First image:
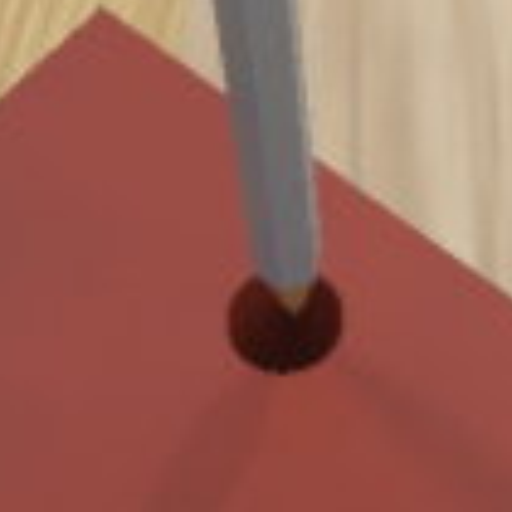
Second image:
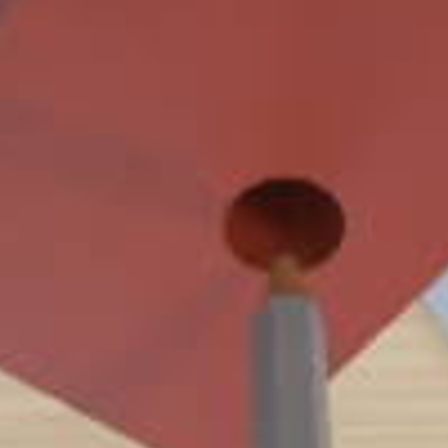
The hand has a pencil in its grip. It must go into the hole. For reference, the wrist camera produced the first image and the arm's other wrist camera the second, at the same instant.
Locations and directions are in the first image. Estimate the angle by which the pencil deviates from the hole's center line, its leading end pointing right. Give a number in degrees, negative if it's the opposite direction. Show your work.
Leading end at (294, 313)
50 mm back along its center line: (261, 43)
If it were straight, that would be at (261, 43)
The difference has a component of 0.0 px left
At about 12.16 px/mm, that's 0.0 / 12.16 = 0.0 mm
Its tail end leans asin(0.0 / 50) = 0° that way
Final answer: 0
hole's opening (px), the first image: (285, 319)
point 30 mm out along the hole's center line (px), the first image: (265, 174)
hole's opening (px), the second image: (284, 227)
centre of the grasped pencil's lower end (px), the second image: (283, 245)
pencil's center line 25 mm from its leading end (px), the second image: (290, 416)
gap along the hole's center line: 1.6 mm
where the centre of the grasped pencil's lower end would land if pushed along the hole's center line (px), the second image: (283, 235)
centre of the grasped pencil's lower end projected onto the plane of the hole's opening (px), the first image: (295, 320)
